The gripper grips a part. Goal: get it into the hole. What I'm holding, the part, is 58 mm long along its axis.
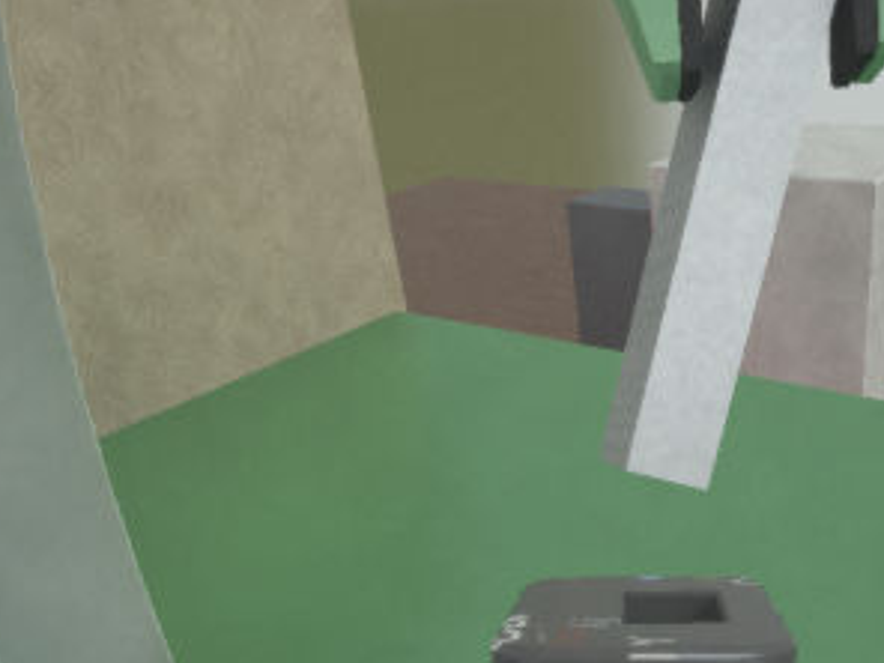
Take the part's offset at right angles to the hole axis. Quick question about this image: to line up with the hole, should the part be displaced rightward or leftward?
It should be displaced rightward.
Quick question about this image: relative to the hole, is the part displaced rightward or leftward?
It's displaced leftward.
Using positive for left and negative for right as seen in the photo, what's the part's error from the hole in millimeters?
+2.4 mm
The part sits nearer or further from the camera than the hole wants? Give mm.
Further, 4.7 mm.
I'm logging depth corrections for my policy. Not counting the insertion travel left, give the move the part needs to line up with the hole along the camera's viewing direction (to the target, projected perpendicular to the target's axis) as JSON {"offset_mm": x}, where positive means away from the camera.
{"offset_mm": -4.7}
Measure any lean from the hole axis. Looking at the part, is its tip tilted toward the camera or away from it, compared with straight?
toward
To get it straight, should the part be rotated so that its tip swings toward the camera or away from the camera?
Away from the camera
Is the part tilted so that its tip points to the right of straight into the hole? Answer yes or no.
no
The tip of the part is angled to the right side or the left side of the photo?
It is angled to the left side.
